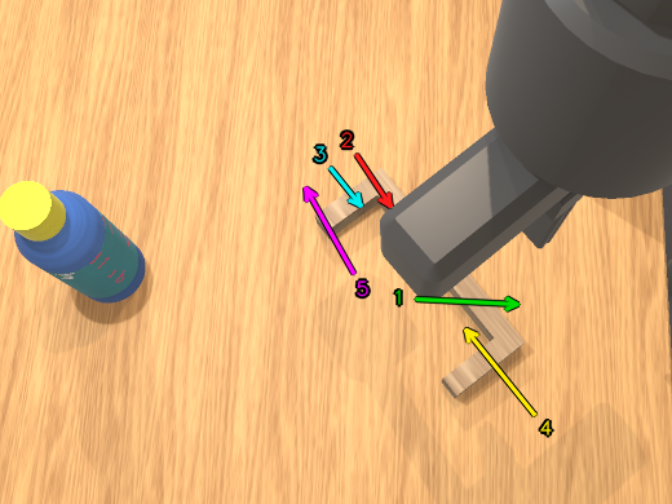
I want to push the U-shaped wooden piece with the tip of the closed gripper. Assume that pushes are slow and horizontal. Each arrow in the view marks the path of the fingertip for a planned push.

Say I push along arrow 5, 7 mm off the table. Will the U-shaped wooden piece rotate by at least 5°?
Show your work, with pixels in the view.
The push goes from (353, 272) to (306, 188).
In the view, it goes mostly up.
The center of mass is at (430, 270).
The push's line passes left of the center of mass.
Pushing up, left of the center of mass, turns it clockwise.
Answer: Yes.
